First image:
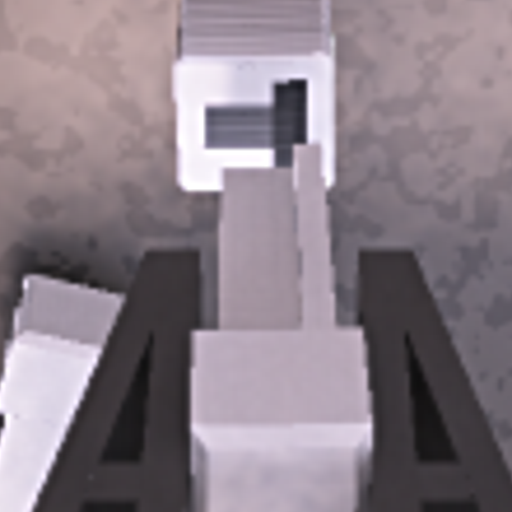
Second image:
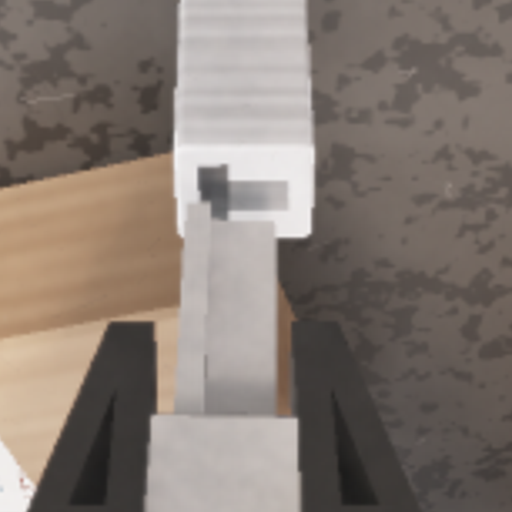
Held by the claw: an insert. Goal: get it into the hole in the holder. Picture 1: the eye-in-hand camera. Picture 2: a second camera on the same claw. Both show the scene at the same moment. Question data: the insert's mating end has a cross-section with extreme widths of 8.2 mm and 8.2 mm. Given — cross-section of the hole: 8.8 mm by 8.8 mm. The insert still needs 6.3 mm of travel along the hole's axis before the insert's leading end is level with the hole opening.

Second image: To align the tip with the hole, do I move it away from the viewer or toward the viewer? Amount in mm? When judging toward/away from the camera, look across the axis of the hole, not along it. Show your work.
The second image: tip at [230, 233], hole at [244, 196]
The first image: tip at [271, 185], hole at [255, 126]
Let g be the gap along the axis, d the offset away from the second image's camera, and s the offset to the right in the second image
s ≈ -1.3 mm
In the second image it looks 3.4 mm out along the axis: 0.74 g + 0.67 d = 3.4
In the first image it looks 4.7 mm out along the axis: 0.52 g - 0.85 d + 0.02 s = 4.7
Solving: g = 6.2 mm, d = -1.8 mm
Final answer: 1.8 mm away
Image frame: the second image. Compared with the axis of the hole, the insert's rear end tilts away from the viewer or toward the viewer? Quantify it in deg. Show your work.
If it were straight, the insert would be seen about 49° from end-on
It's seen about 47° from end-on
Its rear end leans 49 - 47 = 2° toward the viewer, so its tip points away from the viewer
Final answer: 2° toward
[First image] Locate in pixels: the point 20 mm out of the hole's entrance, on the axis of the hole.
[253, 268]
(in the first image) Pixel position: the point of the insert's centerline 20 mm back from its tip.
[276, 348]
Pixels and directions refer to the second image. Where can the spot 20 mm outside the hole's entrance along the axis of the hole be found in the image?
[245, 366]
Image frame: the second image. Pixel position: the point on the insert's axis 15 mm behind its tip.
[227, 362]
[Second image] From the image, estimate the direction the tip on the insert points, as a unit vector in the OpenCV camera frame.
[0.02, -0.69, 0.72]
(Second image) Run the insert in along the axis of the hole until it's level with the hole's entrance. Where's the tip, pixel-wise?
[230, 183]
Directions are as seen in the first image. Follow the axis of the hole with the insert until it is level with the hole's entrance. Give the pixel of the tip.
[271, 144]
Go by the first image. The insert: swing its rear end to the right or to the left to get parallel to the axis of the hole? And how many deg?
1° left
